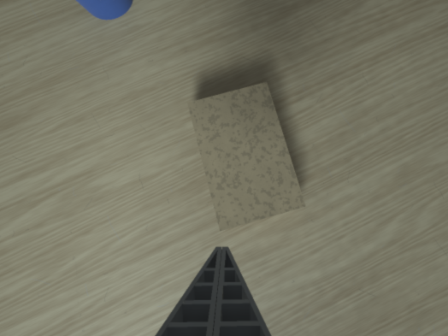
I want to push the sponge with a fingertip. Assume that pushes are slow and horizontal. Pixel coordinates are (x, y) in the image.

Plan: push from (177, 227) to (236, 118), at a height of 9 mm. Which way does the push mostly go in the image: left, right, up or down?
up

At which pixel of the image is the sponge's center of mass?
(244, 155)

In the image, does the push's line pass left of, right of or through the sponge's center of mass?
Left of it

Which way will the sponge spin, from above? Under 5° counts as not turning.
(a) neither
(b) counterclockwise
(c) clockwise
c
